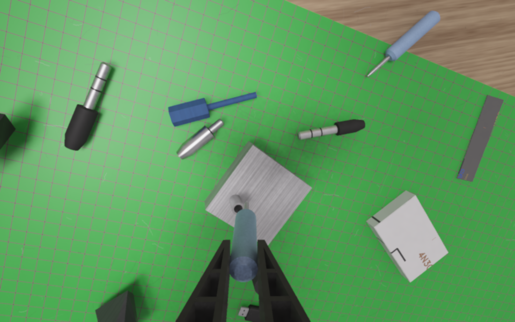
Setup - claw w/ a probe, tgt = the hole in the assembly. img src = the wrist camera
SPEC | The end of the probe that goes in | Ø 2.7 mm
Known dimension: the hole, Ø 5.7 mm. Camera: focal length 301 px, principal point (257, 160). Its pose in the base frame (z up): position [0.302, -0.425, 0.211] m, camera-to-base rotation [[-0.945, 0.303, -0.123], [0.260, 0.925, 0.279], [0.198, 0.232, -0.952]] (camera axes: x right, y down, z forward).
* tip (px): (246, 201)
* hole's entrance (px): (238, 208)
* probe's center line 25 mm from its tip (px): (245, 220)
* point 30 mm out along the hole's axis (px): (245, 230)
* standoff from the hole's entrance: 23.0 mm
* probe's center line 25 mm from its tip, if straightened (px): (255, 220)
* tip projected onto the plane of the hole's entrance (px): (240, 188)
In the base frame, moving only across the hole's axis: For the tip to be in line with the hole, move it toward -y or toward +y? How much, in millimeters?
12.9 mm +y
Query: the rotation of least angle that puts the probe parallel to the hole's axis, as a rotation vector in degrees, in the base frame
[-3, -10, 0]
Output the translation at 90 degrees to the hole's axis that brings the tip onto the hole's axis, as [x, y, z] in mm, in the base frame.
[5.3, 12.9, 0.0]
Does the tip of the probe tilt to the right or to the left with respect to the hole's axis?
right
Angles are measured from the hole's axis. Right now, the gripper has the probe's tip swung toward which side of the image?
Right
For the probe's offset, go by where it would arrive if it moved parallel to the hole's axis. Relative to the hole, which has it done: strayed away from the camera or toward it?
toward
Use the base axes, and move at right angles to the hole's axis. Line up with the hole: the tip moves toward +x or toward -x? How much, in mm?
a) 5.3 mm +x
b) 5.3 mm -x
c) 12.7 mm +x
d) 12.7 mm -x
a
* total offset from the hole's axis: 13.9 mm
